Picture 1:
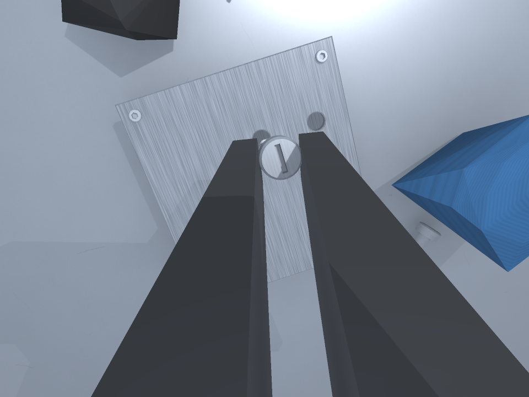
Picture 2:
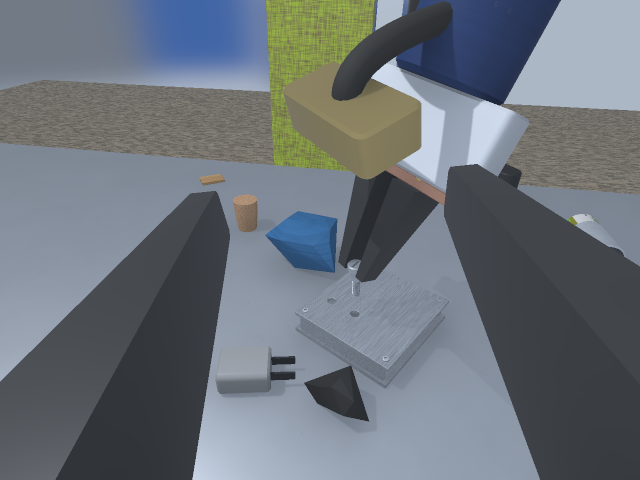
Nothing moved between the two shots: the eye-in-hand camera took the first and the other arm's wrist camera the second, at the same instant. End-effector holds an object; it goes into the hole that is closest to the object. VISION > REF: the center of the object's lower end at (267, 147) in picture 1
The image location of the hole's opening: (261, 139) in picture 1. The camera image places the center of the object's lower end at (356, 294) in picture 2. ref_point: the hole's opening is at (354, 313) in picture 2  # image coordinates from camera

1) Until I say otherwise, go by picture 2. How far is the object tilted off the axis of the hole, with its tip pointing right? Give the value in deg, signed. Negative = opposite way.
4
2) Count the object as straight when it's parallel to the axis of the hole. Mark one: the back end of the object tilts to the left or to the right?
left
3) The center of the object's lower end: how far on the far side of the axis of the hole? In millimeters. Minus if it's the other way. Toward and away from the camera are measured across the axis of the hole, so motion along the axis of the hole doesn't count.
-0.5
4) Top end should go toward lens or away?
away
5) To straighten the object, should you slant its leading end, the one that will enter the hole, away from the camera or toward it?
toward
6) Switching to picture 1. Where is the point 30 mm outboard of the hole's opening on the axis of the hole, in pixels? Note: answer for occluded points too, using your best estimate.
(272, 156)
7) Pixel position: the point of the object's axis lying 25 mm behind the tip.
(279, 157)
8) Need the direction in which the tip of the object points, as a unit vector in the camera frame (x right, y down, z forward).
[-0.12, -0.24, 0.96]
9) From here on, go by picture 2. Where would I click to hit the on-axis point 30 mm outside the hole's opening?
(357, 281)
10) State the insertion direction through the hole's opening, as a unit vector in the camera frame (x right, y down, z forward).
[-0.01, 0.84, 0.54]
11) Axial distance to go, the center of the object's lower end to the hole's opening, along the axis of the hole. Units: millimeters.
18.7 mm
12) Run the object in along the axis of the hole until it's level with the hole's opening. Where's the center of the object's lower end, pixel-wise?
(354, 313)
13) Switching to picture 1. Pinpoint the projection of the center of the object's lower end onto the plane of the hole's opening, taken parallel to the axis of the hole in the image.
(261, 137)
